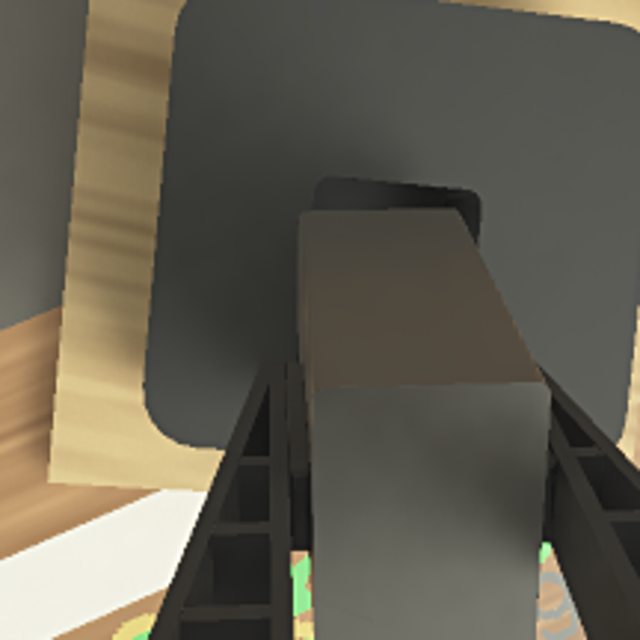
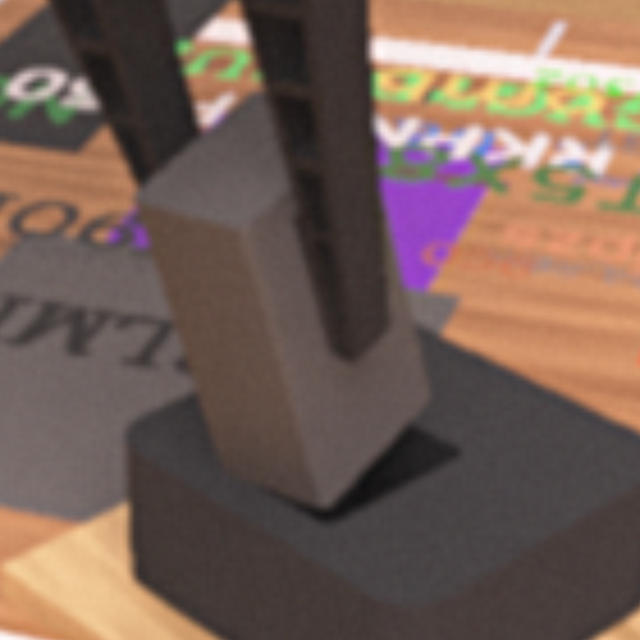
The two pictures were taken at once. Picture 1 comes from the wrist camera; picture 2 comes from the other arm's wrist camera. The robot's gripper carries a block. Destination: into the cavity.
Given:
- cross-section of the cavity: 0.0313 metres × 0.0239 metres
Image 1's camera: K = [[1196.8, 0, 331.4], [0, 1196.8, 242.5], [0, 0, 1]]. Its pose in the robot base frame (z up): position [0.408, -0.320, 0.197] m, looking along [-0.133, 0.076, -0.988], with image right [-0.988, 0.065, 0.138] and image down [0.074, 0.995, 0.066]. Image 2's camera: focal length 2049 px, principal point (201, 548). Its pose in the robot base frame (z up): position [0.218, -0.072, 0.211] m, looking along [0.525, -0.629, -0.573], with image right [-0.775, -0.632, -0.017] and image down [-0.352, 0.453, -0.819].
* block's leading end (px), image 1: (378, 312)
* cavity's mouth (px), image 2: (345, 459)
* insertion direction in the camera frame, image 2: [0.02, 0.82, 0.57]
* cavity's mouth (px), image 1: (389, 294)
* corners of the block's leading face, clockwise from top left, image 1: (296, 211), (461, 208), (454, 406), (299, 410)
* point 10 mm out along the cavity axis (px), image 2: (347, 405)
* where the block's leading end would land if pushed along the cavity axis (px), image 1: (372, 307)
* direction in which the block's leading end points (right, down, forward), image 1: [-0.05, -0.32, 0.94]
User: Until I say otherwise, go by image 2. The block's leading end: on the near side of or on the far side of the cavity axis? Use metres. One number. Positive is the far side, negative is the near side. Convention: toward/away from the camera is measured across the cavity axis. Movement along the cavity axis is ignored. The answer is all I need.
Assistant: 0.0001
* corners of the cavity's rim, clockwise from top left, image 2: (223, 465), (361, 397), (467, 452), (328, 527)
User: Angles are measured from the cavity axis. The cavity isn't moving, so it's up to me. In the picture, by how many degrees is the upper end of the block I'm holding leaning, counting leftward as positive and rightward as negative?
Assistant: 13°
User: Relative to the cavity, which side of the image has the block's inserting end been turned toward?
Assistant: Right
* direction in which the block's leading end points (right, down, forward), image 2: [0.25, 0.71, 0.66]
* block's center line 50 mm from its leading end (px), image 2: (253, 173)
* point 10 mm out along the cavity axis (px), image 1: (403, 302)
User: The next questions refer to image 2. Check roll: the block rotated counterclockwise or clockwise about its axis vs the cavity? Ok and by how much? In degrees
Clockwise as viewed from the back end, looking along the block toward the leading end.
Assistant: counterclockwise, 7°
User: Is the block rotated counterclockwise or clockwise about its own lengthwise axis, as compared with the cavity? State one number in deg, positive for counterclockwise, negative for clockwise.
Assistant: 7
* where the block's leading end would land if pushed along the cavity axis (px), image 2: (326, 458)
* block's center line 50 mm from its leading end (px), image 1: (424, 508)
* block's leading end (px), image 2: (327, 433)
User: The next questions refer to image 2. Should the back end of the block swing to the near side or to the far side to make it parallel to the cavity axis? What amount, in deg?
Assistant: far side, 9°
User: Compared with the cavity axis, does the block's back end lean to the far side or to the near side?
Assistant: near side
